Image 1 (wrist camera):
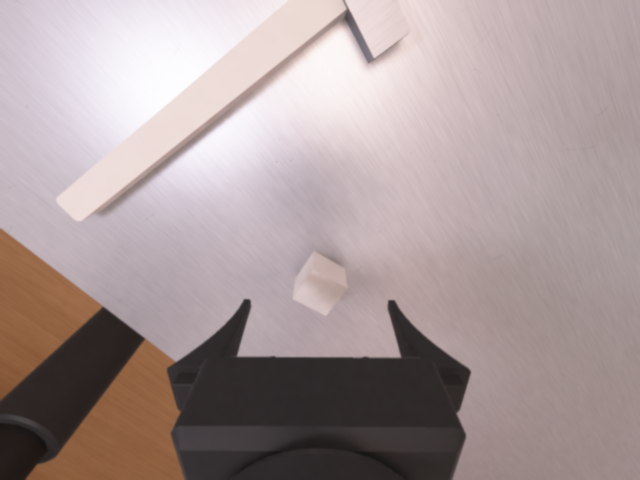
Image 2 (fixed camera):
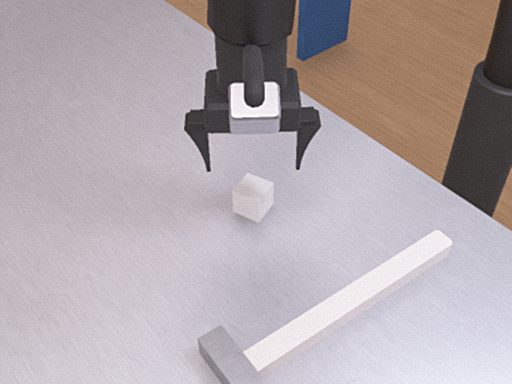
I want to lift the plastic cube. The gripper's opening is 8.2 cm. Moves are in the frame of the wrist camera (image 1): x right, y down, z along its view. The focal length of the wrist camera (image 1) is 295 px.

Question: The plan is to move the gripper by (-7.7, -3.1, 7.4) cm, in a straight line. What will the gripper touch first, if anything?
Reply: Nothing

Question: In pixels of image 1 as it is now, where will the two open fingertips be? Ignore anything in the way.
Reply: (180, 248) and (276, 249)

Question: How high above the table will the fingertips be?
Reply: 0.6 cm

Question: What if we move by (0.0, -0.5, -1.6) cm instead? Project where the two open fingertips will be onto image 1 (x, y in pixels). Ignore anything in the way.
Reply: (244, 301) and (394, 301)

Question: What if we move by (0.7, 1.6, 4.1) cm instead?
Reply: (273, 312) and (384, 313)

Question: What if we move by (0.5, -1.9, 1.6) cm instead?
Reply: (263, 268) and (389, 269)

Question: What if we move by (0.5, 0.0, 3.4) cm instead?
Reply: (269, 292) and (384, 293)

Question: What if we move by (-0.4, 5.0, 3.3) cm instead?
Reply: (256, 363) and (371, 364)

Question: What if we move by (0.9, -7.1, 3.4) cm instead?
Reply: (275, 193) and (389, 194)

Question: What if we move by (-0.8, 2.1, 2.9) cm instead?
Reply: (249, 324) and (366, 325)
